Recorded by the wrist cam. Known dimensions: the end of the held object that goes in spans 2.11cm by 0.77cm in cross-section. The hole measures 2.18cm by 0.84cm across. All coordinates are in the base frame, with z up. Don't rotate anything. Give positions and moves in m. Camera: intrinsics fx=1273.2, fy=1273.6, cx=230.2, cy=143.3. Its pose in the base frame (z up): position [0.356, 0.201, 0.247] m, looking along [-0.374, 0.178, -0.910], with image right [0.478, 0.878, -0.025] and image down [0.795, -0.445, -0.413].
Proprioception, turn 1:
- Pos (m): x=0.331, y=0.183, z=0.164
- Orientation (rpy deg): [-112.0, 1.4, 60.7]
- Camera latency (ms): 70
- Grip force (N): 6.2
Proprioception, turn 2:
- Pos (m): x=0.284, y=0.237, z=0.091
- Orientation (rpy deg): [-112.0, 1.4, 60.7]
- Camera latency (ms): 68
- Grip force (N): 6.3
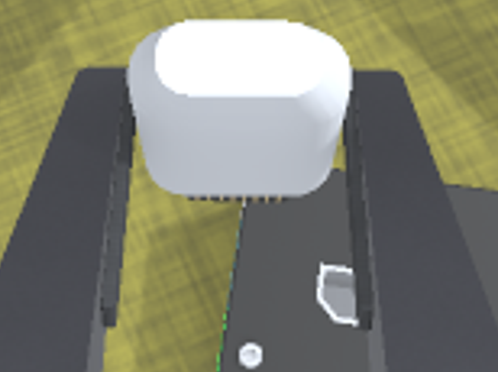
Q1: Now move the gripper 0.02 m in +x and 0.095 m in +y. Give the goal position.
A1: x=0.304, y=0.332, z=0.091
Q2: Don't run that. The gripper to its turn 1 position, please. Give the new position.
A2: x=0.331, y=0.183, z=0.164
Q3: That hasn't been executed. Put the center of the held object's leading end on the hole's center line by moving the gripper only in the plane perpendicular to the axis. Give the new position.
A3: x=0.307, y=0.253, z=0.090
